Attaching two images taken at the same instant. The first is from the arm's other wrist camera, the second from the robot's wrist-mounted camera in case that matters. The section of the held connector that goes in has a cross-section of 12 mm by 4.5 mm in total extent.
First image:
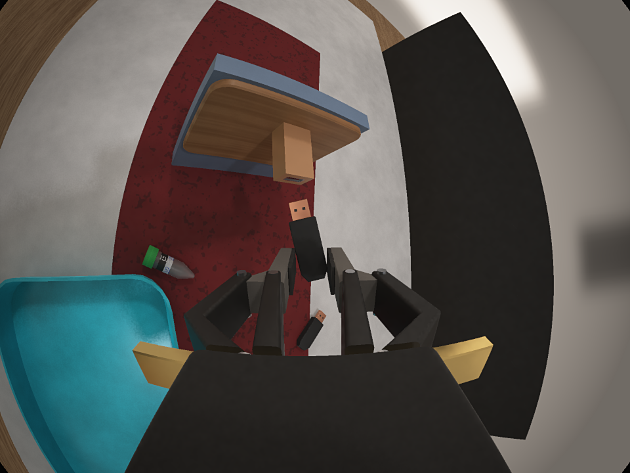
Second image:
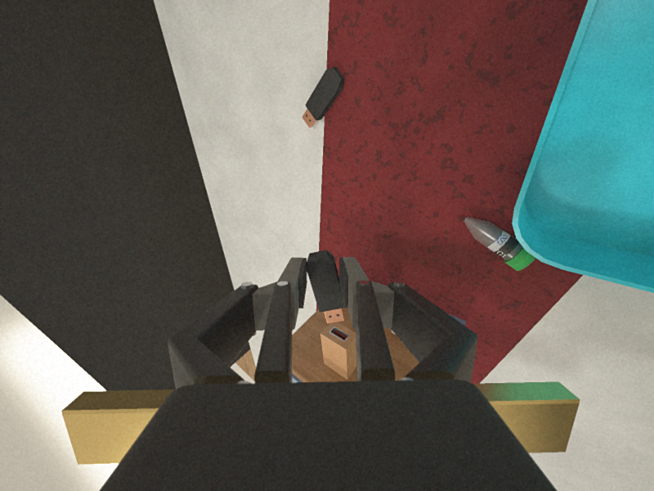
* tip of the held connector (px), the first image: x=297, y=201
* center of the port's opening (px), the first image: x=293, y=179
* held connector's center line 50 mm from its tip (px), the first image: x=315, y=275
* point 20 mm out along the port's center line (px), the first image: x=295, y=209
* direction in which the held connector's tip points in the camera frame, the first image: [-0.23, -0.97, -0.05]
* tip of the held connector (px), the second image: x=335, y=320
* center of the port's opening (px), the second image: x=339, y=333
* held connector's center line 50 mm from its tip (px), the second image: x=318, y=256
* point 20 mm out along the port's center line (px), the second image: x=338, y=314
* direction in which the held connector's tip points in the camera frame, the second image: [0.22, 0.88, 0.41]
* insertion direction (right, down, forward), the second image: [0.06, 0.84, 0.54]
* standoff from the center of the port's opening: 15 mm
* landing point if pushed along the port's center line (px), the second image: x=336, y=334
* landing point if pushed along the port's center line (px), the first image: x=296, y=179

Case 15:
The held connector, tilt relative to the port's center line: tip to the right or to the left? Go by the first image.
left

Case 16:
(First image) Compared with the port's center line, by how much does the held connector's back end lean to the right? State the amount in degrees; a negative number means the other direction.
9

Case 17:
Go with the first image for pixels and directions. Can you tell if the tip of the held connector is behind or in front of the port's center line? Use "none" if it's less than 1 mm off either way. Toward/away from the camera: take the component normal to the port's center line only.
none

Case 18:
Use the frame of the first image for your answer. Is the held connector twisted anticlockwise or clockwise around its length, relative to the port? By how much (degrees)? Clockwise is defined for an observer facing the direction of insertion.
anticlockwise, 39 degrees

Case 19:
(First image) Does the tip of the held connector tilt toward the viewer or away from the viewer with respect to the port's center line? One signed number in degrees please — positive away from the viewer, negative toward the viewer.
-8

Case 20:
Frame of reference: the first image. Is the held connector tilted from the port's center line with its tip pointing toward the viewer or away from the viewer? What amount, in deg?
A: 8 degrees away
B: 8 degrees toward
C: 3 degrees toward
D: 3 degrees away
B

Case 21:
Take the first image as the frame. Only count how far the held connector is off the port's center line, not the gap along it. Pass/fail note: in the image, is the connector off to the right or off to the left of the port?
Off to the right

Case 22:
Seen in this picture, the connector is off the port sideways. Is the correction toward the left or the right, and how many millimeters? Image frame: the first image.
Toward the left, 2 mm
